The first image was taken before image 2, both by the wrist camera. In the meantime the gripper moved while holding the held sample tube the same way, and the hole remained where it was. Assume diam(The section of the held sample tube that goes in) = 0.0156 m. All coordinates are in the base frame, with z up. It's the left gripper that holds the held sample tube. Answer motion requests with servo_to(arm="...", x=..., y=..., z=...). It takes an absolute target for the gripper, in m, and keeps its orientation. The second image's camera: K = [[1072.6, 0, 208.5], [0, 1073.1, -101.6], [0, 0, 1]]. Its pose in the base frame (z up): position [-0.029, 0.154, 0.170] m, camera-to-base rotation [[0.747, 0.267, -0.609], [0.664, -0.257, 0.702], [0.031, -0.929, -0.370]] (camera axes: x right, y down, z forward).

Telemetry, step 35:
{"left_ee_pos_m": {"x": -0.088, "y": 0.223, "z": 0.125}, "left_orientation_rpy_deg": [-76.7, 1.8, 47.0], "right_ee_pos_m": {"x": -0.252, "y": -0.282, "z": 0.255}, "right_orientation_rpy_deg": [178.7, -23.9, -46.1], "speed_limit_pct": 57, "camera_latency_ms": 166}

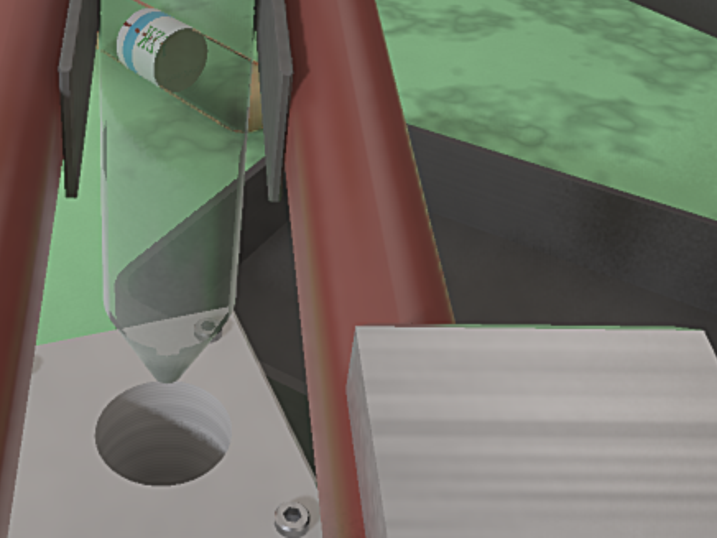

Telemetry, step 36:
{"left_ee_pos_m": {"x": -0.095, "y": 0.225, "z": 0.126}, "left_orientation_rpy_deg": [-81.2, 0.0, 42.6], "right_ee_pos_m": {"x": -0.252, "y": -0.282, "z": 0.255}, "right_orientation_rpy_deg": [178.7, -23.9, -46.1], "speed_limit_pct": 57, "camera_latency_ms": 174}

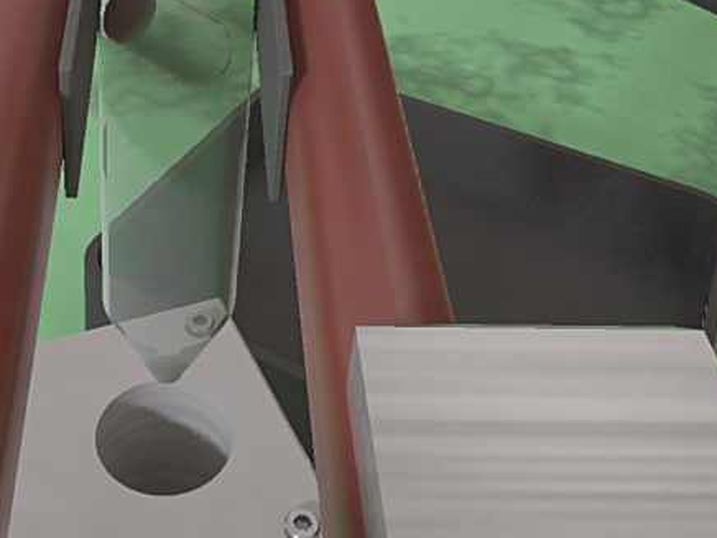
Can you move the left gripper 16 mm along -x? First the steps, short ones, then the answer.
Now at {"x": -0.095, "y": 0.225, "z": 0.126}
Move by {"x": -0.016, "y": 0.000, "z": 0.000}
x: -0.095 - 0.016 = -0.111
y: 0.225 + 0.000 = 0.225
z: 0.126 + 0.000 = 0.126
So: servo_to(arm="left", x=-0.111, y=0.225, z=0.126)
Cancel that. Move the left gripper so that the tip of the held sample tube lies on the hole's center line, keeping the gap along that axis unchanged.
servo_to(arm="left", x=-0.097, y=0.227, z=0.126)
